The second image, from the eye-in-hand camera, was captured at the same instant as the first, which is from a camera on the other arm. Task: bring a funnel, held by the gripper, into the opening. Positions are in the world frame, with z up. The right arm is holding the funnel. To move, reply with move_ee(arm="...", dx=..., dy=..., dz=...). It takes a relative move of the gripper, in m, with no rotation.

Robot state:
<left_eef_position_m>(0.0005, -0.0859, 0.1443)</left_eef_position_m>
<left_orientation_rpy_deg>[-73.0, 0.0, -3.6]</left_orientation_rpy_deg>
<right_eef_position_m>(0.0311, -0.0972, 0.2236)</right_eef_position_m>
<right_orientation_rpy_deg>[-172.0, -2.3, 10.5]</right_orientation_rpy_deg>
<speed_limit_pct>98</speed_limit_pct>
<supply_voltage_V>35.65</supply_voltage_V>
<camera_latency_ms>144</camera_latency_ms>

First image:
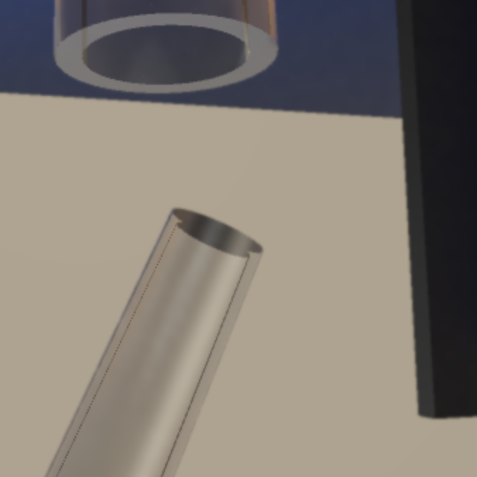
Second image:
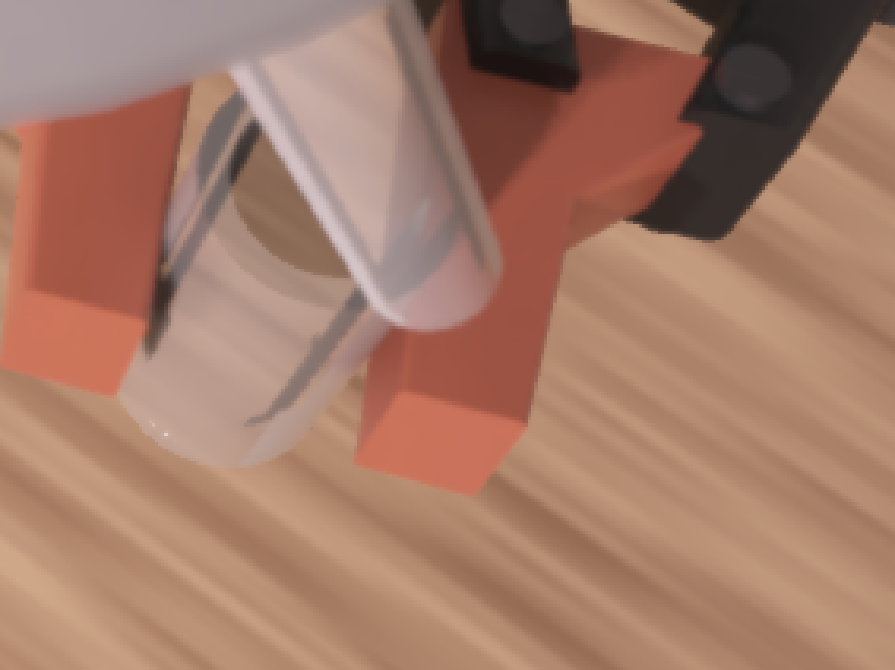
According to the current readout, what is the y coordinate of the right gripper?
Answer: -0.0972
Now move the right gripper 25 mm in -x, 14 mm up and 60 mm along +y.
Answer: move_ee(arm="right", dx=-0.0250, dy=0.0600, dz=0.0140)
